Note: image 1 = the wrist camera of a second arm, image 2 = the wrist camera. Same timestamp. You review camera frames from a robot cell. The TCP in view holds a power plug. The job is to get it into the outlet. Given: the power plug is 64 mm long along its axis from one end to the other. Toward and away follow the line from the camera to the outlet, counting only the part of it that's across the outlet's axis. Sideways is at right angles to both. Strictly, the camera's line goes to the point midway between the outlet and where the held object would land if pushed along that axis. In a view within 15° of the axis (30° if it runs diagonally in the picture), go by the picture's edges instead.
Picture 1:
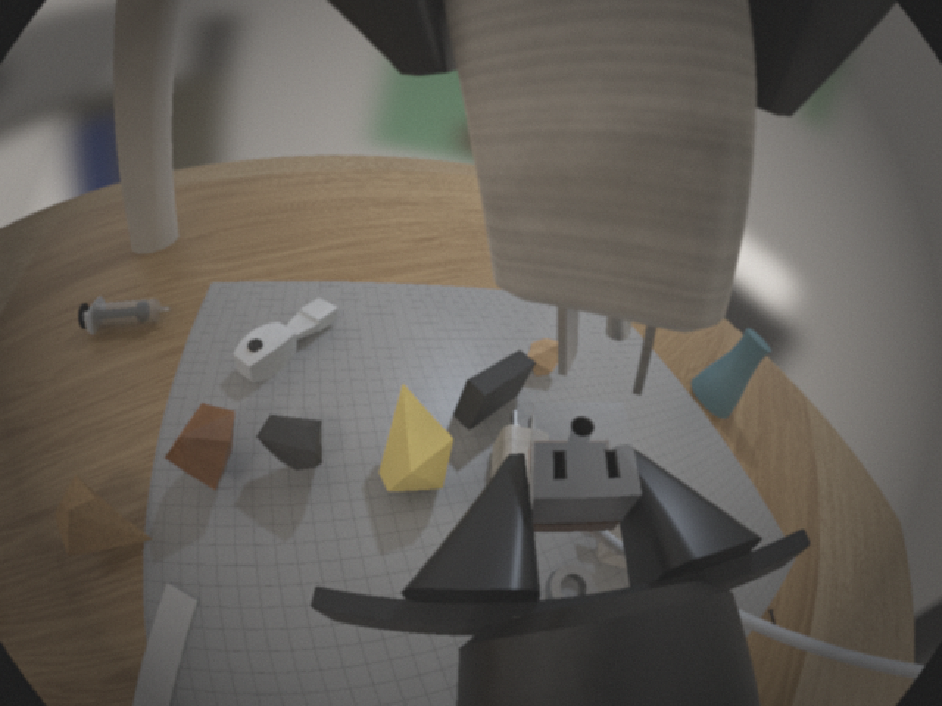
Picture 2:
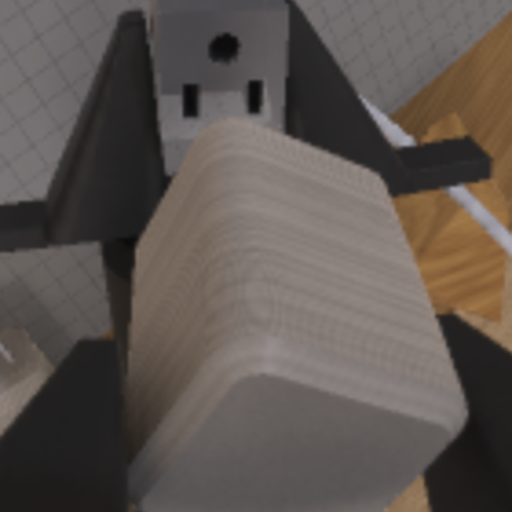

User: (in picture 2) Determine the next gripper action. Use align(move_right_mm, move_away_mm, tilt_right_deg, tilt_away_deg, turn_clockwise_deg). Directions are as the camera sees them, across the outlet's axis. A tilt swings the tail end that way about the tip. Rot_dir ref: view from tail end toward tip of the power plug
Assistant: align(0.2, -0.2, 4, 3, -25)
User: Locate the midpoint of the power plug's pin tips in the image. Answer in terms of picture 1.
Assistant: [610, 354]
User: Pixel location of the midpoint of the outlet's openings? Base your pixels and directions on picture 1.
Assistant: [584, 445]
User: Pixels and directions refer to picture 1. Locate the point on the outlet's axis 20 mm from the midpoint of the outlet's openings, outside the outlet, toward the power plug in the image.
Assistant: [600, 392]
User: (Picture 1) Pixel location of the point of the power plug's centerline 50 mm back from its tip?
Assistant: [609, 31]
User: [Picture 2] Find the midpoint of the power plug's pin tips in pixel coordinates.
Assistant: [249, 162]
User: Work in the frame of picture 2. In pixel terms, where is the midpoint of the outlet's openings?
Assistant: [223, 76]
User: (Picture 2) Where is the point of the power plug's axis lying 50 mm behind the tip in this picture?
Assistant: [282, 382]
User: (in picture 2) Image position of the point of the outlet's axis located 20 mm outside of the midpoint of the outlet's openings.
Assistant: [240, 128]
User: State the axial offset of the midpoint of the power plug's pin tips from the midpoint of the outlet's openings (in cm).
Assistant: 3.05 cm
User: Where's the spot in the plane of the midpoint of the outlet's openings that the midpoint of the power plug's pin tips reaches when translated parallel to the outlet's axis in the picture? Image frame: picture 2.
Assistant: [223, 77]
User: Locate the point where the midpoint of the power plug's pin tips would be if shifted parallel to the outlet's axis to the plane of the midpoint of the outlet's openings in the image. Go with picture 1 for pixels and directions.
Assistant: [584, 446]
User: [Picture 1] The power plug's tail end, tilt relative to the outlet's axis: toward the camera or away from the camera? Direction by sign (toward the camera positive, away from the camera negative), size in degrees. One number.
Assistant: 0
